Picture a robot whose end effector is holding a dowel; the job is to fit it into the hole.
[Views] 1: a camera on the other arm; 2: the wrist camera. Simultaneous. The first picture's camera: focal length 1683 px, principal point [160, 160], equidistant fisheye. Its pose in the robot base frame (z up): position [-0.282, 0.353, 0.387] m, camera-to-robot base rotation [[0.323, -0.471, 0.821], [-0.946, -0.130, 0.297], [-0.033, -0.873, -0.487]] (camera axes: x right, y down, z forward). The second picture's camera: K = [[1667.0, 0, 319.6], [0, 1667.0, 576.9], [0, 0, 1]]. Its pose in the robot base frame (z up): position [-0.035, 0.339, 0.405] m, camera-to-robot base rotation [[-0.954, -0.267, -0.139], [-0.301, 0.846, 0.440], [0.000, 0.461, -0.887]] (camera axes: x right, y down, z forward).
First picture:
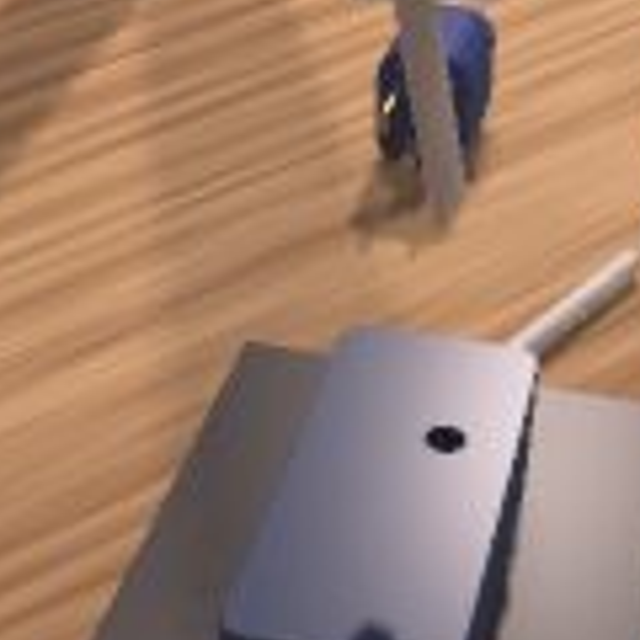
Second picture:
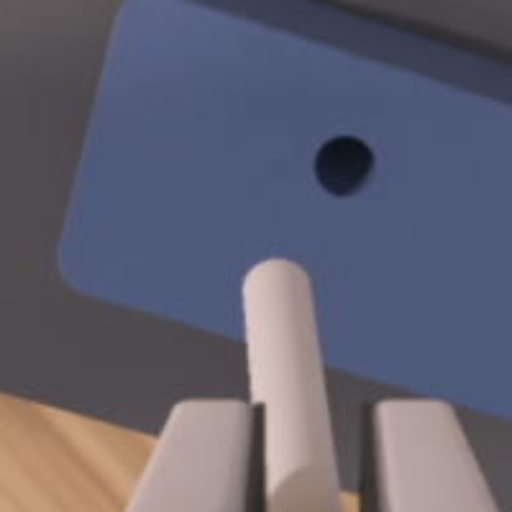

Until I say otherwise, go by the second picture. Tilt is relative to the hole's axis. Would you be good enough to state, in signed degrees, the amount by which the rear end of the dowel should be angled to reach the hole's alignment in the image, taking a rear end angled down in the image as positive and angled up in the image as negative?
-11.2°
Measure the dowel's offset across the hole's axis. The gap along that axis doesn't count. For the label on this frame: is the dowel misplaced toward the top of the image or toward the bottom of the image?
Bottom
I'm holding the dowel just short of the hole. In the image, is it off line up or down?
down
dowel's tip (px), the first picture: [447, 199]
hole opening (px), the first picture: [445, 439]
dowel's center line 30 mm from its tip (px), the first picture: [421, 43]
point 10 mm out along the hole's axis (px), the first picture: [449, 393]
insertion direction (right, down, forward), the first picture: [0.03, 0.87, 0.49]
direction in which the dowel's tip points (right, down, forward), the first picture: [0.23, 0.81, 0.54]
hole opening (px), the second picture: [345, 166]
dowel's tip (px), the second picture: [276, 289]
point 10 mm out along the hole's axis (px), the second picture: [346, 187]
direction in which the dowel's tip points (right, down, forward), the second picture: [-0.08, -0.62, 0.78]
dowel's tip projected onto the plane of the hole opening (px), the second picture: [285, 177]
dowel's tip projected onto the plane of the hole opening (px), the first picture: [433, 413]
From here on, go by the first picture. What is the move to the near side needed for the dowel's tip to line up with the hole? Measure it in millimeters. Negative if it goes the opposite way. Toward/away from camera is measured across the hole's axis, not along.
7.0
